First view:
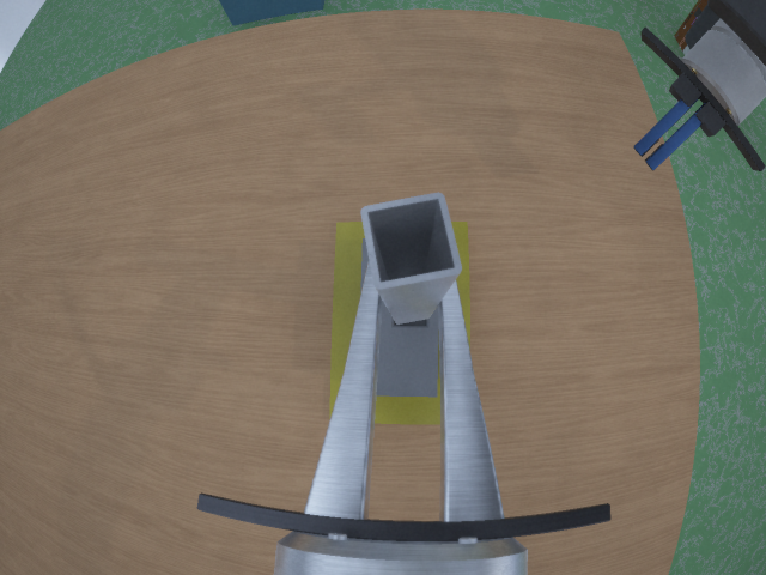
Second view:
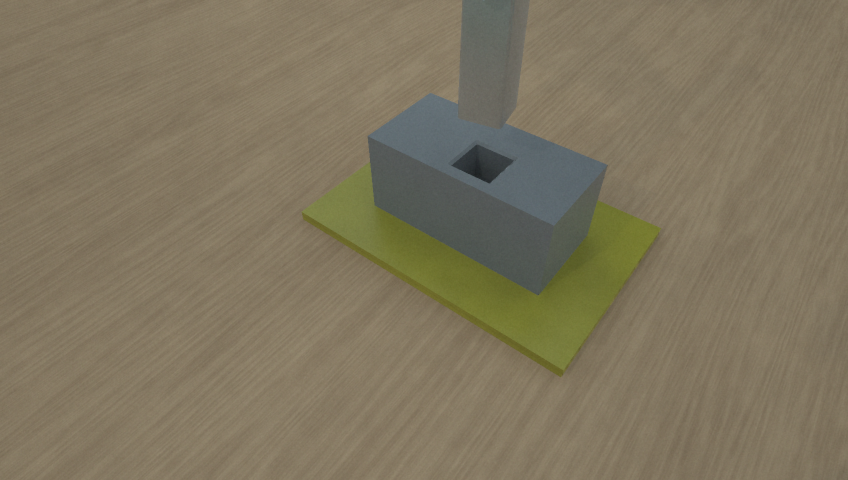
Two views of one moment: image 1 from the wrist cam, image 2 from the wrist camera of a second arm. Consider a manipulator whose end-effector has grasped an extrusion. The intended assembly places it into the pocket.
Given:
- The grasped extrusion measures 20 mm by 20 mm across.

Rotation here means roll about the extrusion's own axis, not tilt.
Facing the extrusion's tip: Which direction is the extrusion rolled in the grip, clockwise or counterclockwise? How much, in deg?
Clockwise, 11 degrees
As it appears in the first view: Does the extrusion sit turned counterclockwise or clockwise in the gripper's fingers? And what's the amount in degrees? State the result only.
Counterclockwise, 11 degrees
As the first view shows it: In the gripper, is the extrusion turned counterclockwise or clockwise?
Counterclockwise
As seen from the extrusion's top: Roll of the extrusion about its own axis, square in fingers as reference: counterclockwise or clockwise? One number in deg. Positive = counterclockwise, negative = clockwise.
11
